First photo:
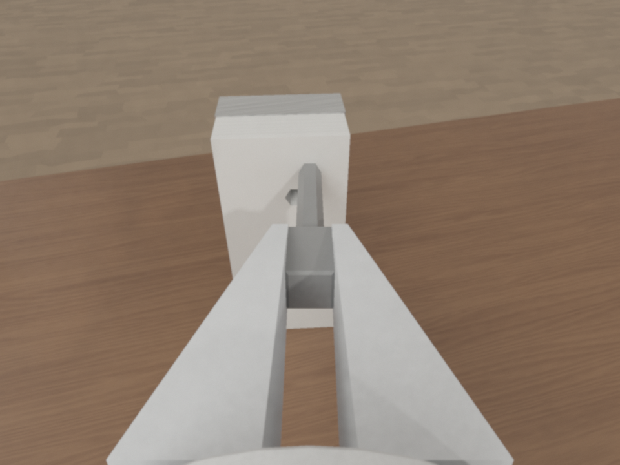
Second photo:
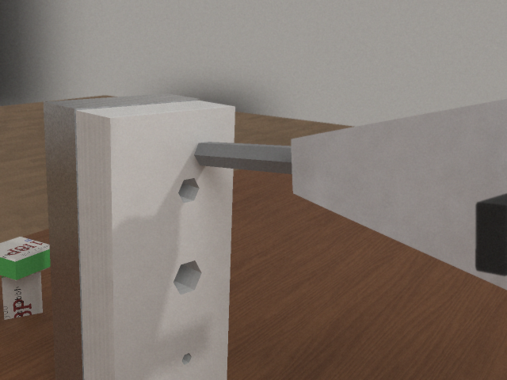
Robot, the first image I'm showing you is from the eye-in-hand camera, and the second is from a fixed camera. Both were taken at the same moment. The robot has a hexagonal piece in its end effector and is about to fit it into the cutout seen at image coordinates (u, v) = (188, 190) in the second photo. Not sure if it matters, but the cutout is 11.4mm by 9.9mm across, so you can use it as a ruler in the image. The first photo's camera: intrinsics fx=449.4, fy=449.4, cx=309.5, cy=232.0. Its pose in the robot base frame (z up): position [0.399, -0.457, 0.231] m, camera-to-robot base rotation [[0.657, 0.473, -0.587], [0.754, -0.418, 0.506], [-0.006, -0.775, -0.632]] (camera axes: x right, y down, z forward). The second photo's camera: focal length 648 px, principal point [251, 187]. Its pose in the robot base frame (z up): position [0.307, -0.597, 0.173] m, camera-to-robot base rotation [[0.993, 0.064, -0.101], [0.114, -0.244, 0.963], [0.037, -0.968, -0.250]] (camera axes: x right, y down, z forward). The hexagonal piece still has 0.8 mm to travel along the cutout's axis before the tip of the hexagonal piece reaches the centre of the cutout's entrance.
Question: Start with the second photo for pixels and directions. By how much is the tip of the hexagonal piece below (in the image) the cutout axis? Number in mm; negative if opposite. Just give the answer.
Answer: -16
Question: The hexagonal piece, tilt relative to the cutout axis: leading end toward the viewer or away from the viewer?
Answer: away
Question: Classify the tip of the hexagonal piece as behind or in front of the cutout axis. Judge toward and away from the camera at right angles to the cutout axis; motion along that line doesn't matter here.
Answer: behind
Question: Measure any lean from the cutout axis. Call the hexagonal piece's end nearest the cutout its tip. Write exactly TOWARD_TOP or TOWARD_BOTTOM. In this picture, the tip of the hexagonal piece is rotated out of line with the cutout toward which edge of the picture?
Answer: TOWARD_BOTTOM
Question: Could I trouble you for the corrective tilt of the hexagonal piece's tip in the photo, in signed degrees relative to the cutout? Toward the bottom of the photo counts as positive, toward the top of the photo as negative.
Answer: -6°
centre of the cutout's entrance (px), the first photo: [296, 197]
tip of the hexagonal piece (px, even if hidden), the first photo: [309, 172]
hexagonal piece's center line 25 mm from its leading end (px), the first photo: [309, 195]
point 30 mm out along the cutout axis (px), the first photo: [298, 235]
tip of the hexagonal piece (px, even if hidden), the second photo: [203, 153]
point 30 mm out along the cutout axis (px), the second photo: [239, 206]
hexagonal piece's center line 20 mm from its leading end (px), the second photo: [234, 155]
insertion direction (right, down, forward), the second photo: [-0.71, -0.20, 0.67]
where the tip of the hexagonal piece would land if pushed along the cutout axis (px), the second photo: [202, 153]
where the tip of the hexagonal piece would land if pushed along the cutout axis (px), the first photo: [309, 171]
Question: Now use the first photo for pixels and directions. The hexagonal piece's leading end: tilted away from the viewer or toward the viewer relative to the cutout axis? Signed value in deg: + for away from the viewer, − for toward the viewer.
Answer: 7
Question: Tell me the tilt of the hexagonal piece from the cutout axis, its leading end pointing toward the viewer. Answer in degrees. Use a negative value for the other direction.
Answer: -7
